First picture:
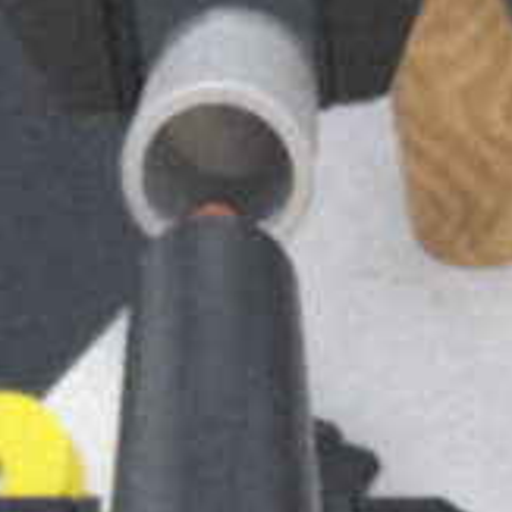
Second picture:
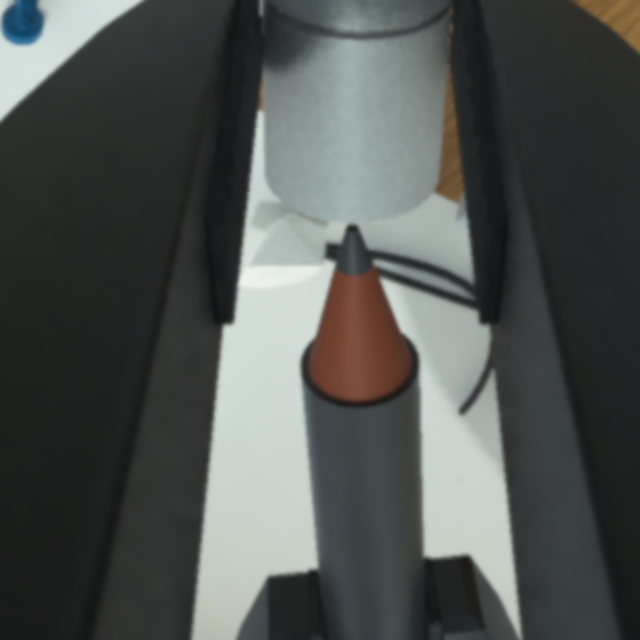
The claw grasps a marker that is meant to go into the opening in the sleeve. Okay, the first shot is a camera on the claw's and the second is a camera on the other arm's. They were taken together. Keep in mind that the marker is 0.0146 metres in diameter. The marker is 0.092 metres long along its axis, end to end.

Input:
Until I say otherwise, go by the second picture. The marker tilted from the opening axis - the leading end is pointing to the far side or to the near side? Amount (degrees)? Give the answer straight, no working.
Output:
near side, 0.6°
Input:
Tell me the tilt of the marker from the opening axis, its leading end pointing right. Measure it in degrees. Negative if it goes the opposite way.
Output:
-4.2
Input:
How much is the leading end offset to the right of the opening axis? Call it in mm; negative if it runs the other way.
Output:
0.3
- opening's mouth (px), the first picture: (217, 177)
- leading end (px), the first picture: (215, 206)
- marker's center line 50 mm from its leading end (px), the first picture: (215, 461)
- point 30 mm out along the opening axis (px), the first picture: (192, 302)
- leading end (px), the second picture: (352, 227)
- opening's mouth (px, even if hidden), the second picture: (351, 172)
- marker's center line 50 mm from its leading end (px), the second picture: (369, 525)
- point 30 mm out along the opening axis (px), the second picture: (344, 374)
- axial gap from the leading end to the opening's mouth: 7.6 mm
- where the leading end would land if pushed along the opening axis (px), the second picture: (354, 172)
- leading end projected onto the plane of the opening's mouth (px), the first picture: (220, 178)
